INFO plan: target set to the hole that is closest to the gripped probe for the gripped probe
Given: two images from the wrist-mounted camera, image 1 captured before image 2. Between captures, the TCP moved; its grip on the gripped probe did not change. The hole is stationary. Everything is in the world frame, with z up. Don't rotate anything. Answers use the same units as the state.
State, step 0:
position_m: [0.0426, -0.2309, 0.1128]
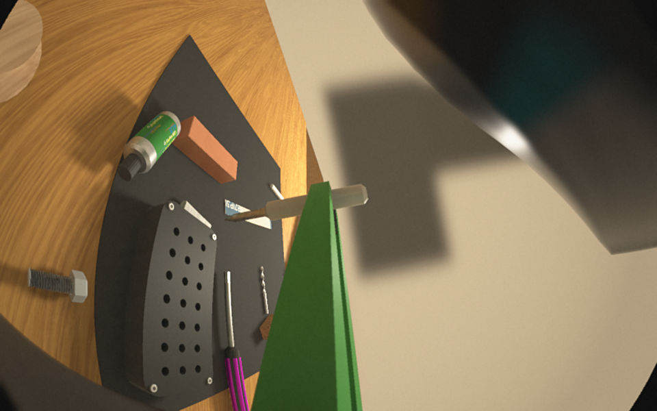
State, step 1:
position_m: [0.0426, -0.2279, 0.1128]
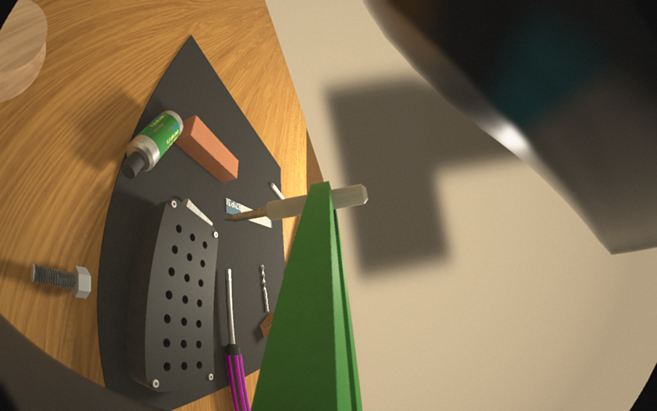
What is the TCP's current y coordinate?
-0.2279 m
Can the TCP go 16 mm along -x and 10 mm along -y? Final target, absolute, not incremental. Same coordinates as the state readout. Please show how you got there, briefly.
Now at [0.0426, -0.2279, 0.1128]
Move by [-0.0160, -0.0100, 0.0000]
x: 0.0426 - 0.0160 = 0.0266
y: -0.2279 - 0.0100 = -0.2379
z: 0.1128 + 0.0000 = 0.1128
=> [0.0266, -0.2379, 0.1128]
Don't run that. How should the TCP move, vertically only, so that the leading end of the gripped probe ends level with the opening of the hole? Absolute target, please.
[0.0426, -0.2279, 0.0759]
